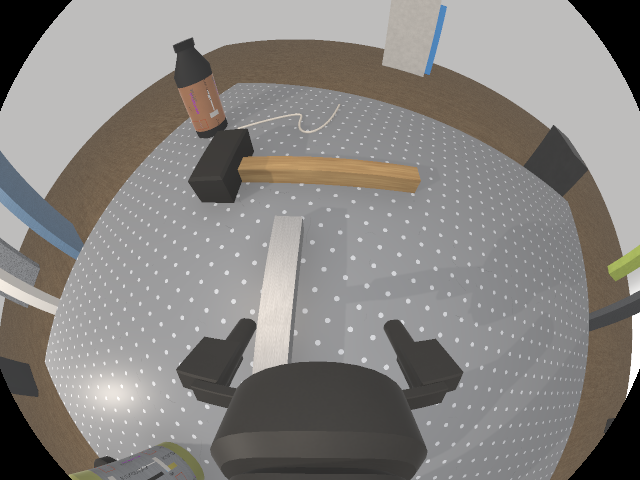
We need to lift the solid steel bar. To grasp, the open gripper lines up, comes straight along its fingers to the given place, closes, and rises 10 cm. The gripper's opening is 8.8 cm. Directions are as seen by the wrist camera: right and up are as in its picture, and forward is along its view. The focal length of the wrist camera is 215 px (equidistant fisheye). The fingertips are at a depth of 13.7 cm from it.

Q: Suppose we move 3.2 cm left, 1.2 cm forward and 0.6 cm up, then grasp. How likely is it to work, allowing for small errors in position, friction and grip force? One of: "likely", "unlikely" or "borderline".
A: borderline

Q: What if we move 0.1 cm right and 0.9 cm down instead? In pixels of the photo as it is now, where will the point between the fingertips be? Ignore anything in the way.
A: (322, 340)

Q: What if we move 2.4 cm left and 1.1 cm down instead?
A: (285, 341)
